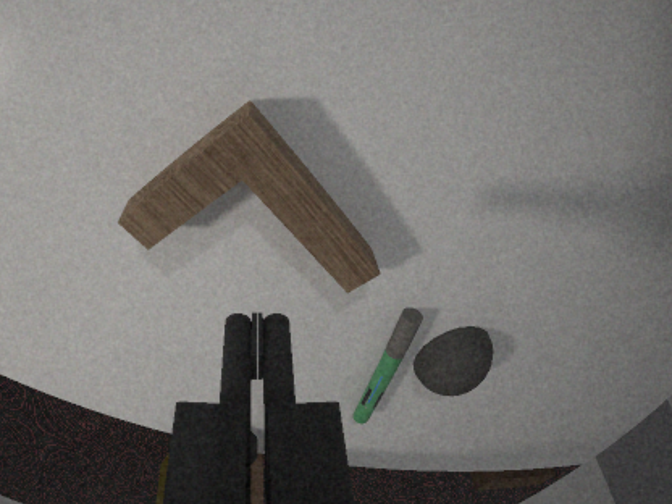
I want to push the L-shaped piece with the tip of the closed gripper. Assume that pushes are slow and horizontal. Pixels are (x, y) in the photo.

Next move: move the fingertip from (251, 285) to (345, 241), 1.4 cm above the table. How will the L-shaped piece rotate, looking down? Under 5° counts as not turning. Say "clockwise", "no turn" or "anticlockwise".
anticlockwise
